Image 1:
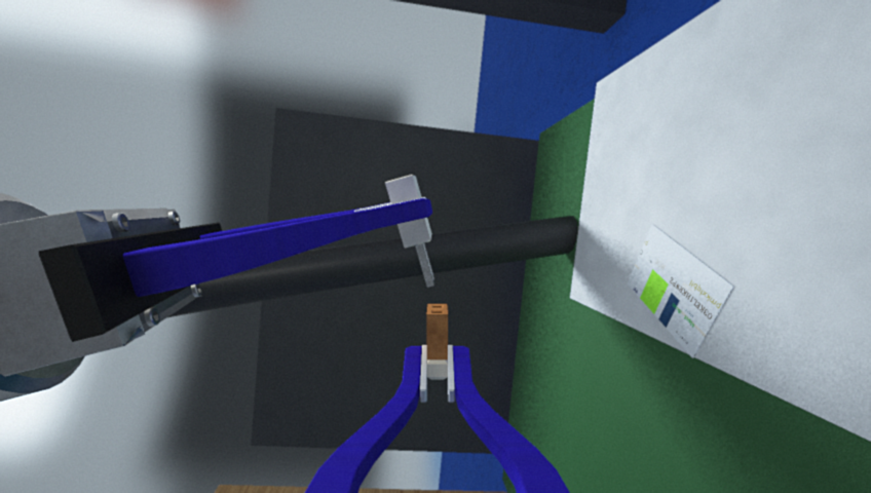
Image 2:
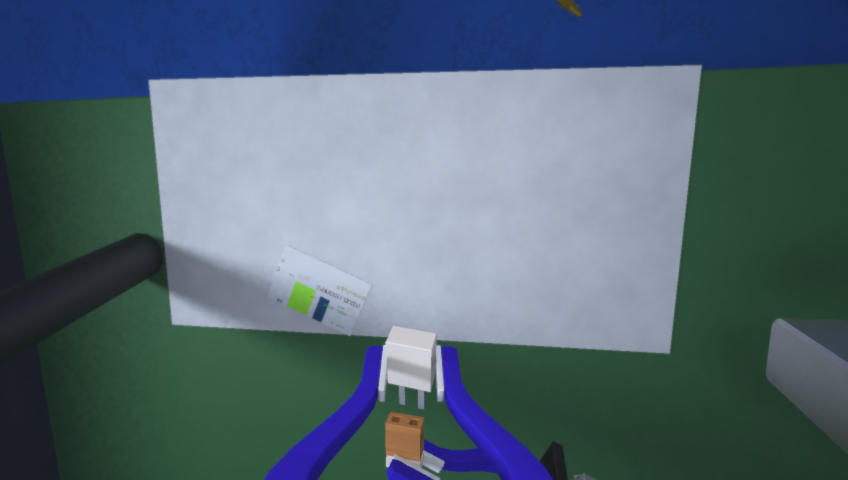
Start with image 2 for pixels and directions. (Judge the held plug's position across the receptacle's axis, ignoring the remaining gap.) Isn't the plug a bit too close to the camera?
Yes

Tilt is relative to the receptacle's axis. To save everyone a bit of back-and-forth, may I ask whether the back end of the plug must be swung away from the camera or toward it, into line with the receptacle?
Away

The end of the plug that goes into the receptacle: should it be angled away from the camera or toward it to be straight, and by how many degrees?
Toward the camera, 16°

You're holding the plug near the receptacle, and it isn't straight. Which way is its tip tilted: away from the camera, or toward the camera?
away

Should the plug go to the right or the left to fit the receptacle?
It should go to the left.

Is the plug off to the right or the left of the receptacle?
It's off to the right.

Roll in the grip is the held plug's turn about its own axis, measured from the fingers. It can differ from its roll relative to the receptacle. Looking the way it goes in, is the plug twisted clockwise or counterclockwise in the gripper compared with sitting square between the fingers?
It's twisted clockwise in the gripper.
